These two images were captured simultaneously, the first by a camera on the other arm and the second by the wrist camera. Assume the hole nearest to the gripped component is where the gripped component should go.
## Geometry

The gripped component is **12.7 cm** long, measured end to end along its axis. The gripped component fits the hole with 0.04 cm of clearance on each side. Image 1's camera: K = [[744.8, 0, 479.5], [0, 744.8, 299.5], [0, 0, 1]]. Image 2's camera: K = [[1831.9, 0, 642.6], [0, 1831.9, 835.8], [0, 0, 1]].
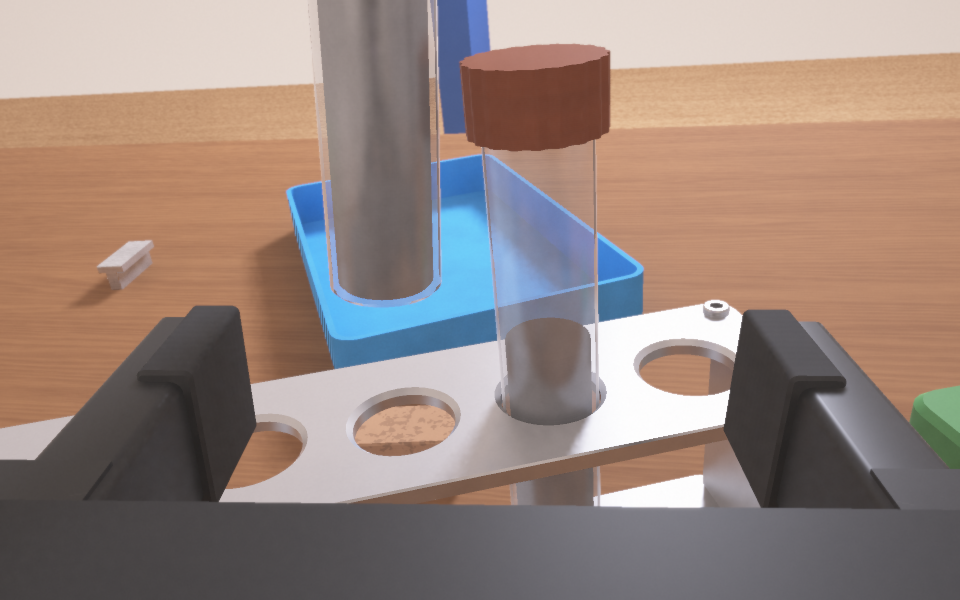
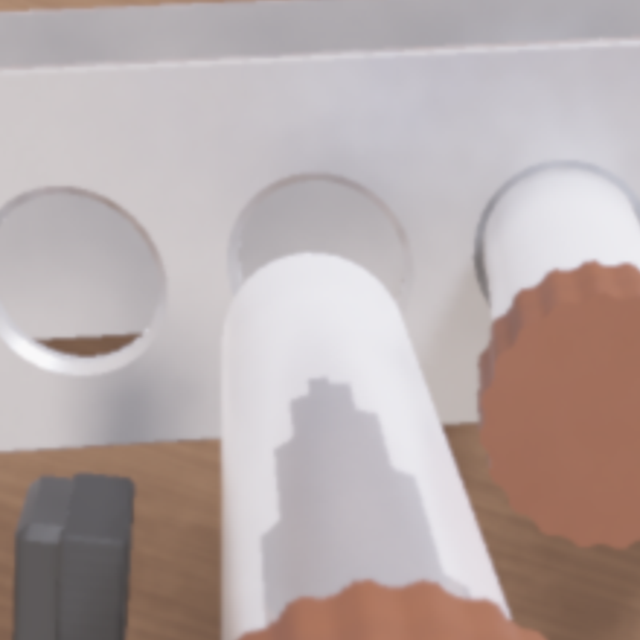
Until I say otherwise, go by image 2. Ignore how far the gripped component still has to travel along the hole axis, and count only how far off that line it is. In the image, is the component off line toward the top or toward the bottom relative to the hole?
Toward the bottom
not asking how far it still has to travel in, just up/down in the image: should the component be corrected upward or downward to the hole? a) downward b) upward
b
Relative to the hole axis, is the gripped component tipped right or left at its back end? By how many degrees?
right, 6°
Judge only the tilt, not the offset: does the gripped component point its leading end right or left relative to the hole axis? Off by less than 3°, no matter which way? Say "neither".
left
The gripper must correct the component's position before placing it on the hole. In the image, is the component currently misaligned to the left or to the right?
To the right
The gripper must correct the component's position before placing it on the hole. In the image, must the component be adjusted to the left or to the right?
To the left
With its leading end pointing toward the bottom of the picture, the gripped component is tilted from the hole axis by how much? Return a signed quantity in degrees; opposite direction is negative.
2
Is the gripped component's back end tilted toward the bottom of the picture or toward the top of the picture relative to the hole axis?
up
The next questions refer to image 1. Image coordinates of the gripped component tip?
(386, 287)
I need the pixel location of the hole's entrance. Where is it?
(403, 419)
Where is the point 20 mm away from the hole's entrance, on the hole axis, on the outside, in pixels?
(390, 337)
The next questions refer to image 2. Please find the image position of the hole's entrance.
(321, 268)
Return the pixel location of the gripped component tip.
(315, 344)
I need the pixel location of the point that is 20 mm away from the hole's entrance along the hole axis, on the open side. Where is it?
(313, 309)
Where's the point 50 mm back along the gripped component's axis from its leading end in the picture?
(338, 472)
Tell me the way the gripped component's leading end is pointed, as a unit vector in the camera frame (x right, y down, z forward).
[-0.20, -0.47, 0.86]
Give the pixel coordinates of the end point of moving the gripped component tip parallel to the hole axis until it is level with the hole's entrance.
(327, 276)
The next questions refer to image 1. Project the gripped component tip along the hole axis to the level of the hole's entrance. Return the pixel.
(407, 421)
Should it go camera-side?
No.
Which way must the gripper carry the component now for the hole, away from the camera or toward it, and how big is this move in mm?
Away from the camera, 1.0 mm.
